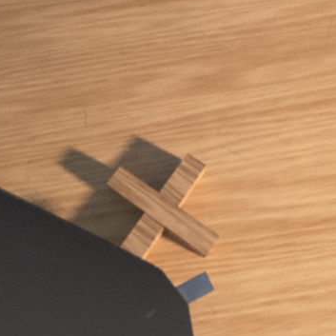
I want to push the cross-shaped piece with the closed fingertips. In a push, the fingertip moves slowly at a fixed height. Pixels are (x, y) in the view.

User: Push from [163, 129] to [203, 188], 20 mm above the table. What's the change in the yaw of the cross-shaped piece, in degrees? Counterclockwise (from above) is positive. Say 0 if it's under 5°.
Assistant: -34
